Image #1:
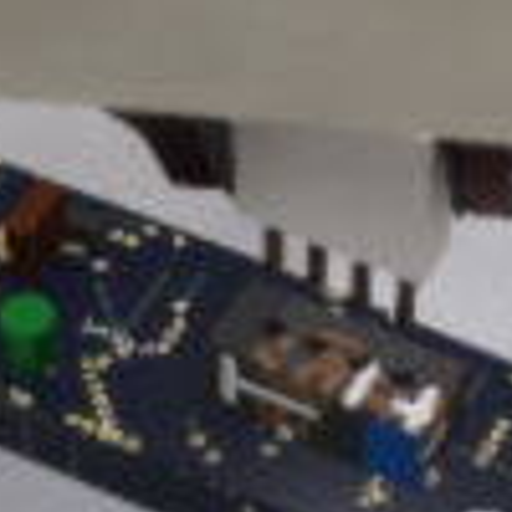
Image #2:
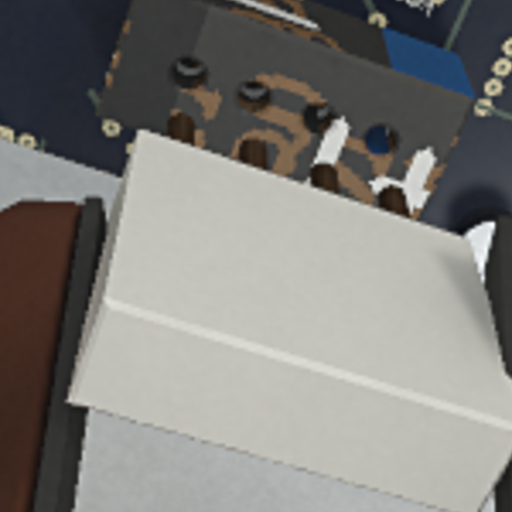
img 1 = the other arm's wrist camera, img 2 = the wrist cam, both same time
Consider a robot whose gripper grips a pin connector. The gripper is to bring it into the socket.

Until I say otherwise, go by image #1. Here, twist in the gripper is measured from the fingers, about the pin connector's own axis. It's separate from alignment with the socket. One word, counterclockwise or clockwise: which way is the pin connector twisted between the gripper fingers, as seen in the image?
clockwise
